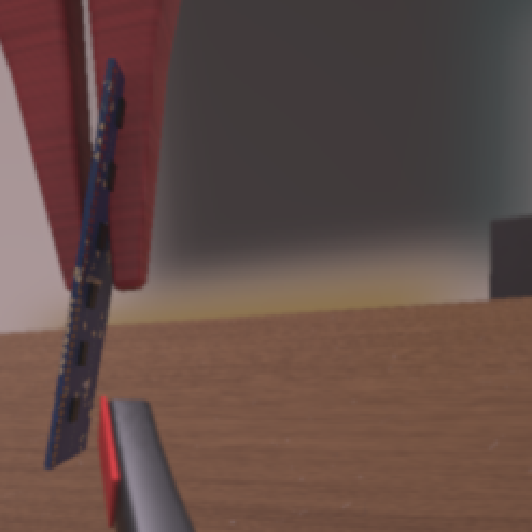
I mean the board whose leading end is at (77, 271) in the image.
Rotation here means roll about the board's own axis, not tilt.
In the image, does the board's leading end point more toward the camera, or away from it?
toward

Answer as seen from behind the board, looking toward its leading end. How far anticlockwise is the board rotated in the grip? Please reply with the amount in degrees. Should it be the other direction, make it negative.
14.0

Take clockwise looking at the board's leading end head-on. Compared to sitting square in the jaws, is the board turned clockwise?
yes

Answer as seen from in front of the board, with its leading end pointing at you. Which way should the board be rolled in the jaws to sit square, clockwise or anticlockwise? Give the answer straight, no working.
anticlockwise
